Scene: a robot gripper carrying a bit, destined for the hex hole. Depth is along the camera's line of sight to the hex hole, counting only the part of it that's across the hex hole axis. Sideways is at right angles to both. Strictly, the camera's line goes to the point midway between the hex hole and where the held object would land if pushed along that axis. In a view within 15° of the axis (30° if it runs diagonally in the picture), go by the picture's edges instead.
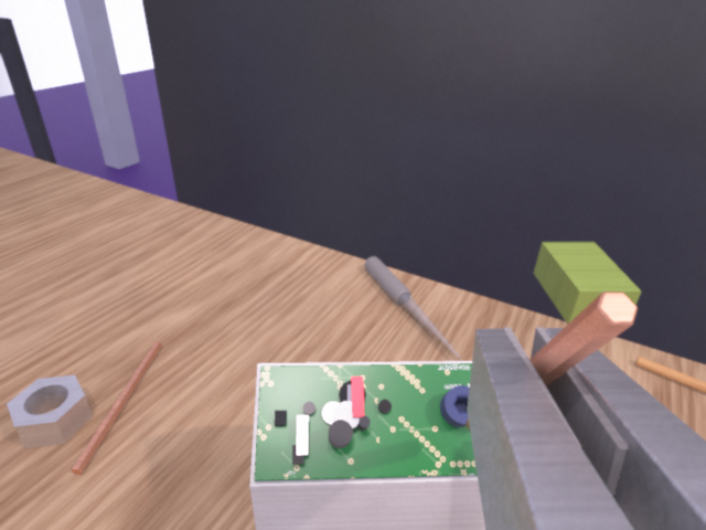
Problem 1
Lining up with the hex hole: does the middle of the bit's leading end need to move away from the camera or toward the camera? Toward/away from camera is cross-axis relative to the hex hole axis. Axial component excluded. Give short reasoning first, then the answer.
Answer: Tip at [474, 424], hex hole at [463, 404]
Gap along the axis ≈ 11.5 mm
Pushed straight in, it lands at [462, 430]
Its miss has a component of 15.0 px toward the camera
Scale that way ≈ 3.52 px/mm
Offset = 15.0 / 3.52 = 4.3 mm
Answer: Away
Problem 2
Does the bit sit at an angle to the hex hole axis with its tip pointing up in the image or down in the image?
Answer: Down
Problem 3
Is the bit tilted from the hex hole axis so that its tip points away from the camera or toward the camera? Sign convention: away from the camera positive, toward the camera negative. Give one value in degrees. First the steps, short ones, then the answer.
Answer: If it were straight, the bit would be seen about 18° from end-on
It's seen about 16° from end-on
Its back end leans 18 - 16 = 2° toward the camera, so its tip points away from the camera
Answer: 2
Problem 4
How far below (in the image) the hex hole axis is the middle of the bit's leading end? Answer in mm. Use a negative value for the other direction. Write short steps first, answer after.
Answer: Tip at [474, 424], hex hole at [463, 404]
Gap along the axis ≈ 11.5 mm
Pushed straight in, it lands at [462, 430]
Its miss has a component of 22.0 px down in the image
Scale that way ≈ 3.97 px/mm
Offset = 22.0 / 3.97 = 5.5 mm
Answer: 5.5
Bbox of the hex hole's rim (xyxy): [455, 396, 471, 412]
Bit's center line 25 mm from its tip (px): [501, 402]
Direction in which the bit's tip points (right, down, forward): [0.00, 0.47, 0.88]
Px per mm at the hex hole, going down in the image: 3.9
